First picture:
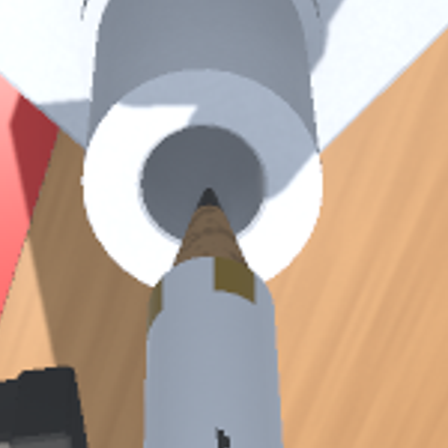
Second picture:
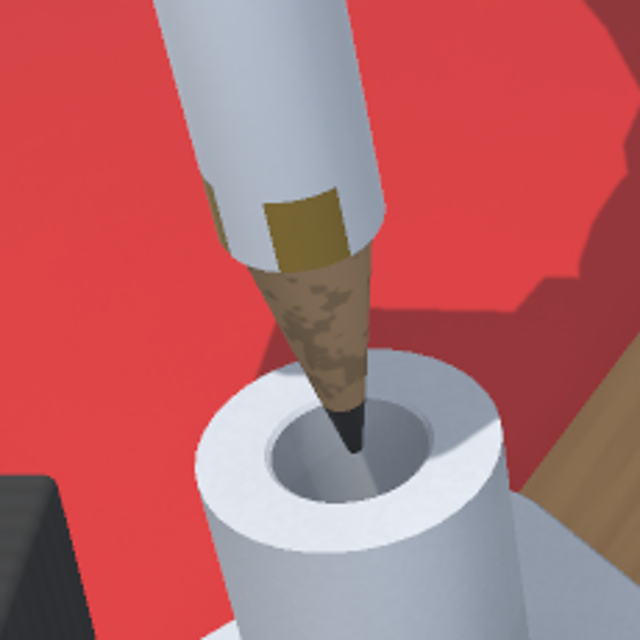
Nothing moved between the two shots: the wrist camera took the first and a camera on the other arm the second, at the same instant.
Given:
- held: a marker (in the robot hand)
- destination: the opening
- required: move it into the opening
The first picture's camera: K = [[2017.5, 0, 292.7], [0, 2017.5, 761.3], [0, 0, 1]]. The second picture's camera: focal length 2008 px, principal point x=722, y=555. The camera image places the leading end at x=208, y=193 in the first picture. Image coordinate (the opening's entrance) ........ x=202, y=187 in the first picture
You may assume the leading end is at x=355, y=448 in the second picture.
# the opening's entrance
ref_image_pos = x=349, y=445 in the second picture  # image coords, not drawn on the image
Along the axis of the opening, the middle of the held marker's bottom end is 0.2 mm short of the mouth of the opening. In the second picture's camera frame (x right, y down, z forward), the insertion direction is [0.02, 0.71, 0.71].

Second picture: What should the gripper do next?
Swing the marker's rear end 4° further from the camera, pivoting on its leading end. Shift the marker 0.7 mm further from the camera. Then guide it straight in.
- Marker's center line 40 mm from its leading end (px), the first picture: x=213, y=417
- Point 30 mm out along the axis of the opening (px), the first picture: x=204, y=328
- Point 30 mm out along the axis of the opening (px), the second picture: x=281, y=115
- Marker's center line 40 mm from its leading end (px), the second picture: x=251, y=5
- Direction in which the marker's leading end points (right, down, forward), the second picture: [0.03, 0.66, 0.75]
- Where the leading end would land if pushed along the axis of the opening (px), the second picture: x=355, y=450
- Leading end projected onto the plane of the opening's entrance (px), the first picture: x=208, y=192
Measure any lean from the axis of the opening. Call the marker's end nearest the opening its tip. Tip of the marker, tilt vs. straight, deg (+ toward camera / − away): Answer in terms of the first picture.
4°
